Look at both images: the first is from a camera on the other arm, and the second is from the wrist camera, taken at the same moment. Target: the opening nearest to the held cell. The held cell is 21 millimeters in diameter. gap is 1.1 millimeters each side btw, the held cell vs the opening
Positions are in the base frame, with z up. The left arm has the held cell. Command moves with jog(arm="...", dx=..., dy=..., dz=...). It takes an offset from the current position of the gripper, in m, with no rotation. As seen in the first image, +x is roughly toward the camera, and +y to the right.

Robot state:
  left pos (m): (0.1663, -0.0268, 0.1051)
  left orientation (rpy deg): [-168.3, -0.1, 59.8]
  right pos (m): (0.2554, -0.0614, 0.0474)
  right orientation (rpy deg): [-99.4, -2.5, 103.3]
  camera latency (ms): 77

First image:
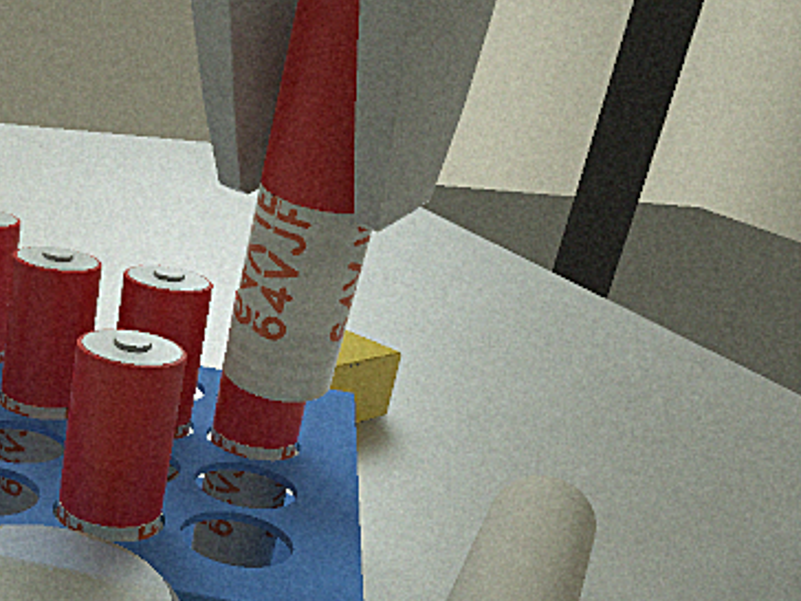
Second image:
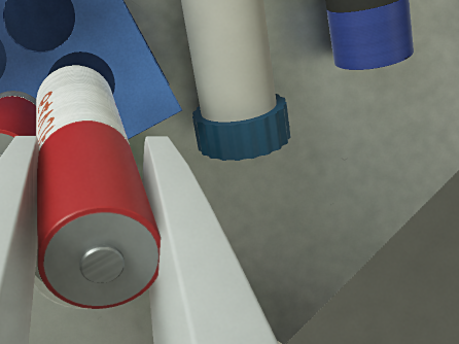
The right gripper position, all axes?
(0.2554, -0.0614, 0.0474)
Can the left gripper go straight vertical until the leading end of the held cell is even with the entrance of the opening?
jog(arm="left", dx=0.0000, dy=0.0000, dz=-0.0337)
